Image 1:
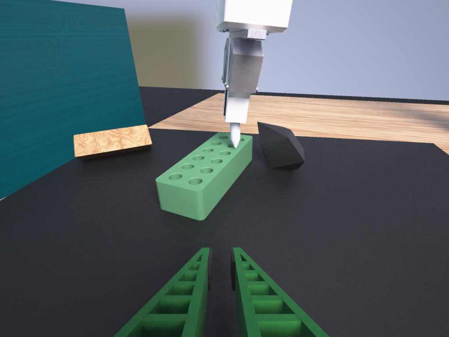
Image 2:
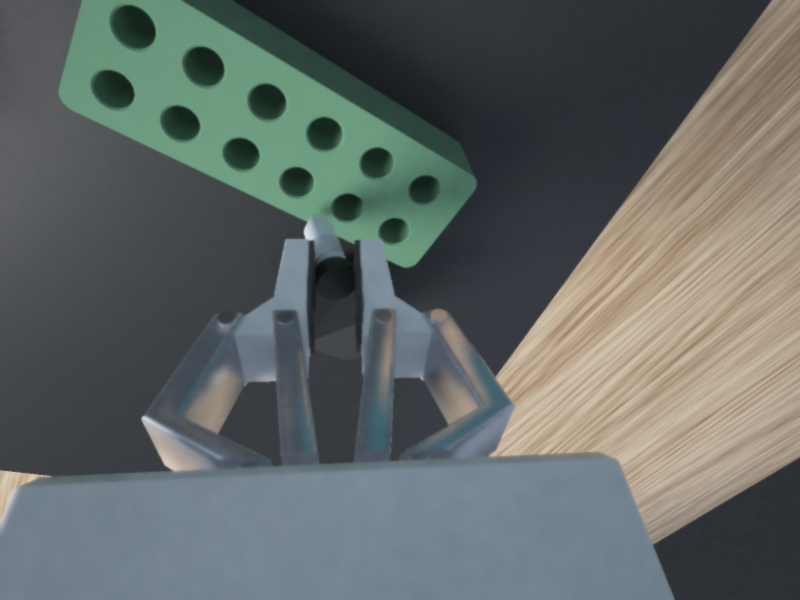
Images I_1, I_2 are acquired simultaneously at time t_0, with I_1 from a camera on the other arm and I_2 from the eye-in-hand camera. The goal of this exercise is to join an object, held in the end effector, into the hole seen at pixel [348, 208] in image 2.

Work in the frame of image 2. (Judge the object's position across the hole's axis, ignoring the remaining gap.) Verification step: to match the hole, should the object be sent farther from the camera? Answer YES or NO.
NO
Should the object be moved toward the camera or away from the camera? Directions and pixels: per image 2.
toward the camera
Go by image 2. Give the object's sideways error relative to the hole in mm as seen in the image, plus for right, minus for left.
-12.5 mm
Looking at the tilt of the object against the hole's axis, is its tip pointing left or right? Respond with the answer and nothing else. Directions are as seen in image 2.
Left
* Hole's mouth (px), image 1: (232, 145)
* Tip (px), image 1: (235, 147)
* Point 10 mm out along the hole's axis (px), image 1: (232, 137)
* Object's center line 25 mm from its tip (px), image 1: (235, 124)
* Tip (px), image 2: (314, 216)
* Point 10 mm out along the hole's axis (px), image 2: (349, 222)
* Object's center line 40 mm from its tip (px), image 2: (336, 281)
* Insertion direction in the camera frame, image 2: [-0.10, -0.64, 0.76]
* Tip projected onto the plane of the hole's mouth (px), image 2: (314, 212)
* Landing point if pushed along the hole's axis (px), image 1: (235, 150)
